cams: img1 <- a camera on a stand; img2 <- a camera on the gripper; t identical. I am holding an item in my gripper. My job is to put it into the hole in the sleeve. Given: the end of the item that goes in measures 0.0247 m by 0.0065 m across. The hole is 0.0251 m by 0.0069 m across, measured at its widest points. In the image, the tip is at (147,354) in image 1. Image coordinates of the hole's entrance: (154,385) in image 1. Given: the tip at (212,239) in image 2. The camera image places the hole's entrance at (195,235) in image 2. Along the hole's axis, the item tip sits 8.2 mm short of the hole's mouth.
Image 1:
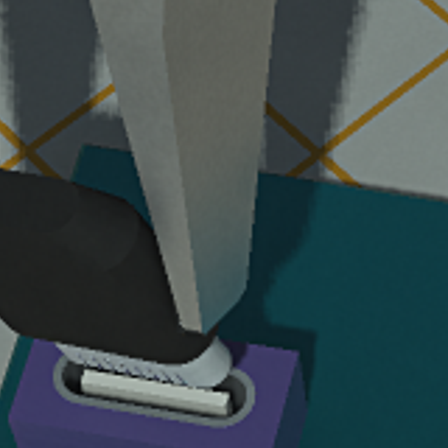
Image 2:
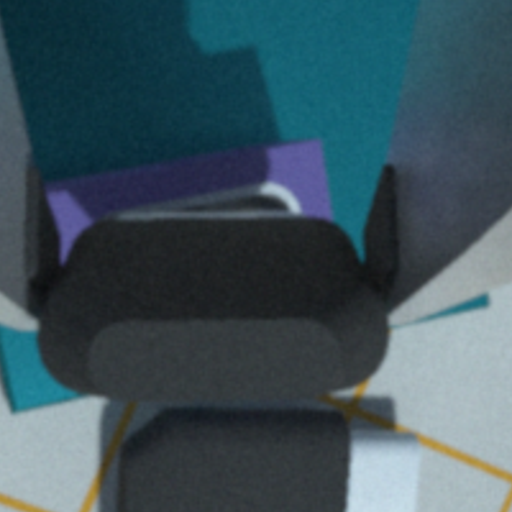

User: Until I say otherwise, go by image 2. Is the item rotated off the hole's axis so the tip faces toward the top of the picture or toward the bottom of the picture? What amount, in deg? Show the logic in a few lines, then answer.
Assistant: Tip at (212,239)
30 mm back along its center line: (213,315)
If it were straight, that would be at (289,262)
The difference has a component of 52.2 px toward the bottom of the picture
At about 10.84 px/mm, that's 52.2 / 10.84 = 4.8 mm
Its rear end leans asin(4.8 / 30) = 9° that way, so its tip points toward the top of the picture
=> 9 degrees up
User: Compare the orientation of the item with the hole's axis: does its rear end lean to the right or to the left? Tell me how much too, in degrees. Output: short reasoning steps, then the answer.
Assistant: Tip at (212,239)
30 mm back along its center line: (213,315)
If it were straight, that would be at (289,262)
The difference has a component of 72.0 px to the left
At about 10.47 px/mm, that's 72.0 / 10.47 = 6.9 mm
Its rear end leans asin(6.9 / 30) = 13° that way, so its tip points to the right
=> 13 degrees left
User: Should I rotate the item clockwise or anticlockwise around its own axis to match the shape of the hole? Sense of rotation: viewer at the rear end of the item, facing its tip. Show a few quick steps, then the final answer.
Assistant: Across its tip, its midline runs from (106,241) to (317,238)
Matched to the hole, that would run from (108,256) to (316,223)
So it's rolled about 8° clockwise
=> anticlockwise
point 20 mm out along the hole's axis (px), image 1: (134,306)
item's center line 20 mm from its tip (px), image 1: (83,285)
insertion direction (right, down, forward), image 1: [0.03, 0.51, 0.86]
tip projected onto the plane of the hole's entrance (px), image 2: (196,235)
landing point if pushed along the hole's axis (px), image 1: (155,385)
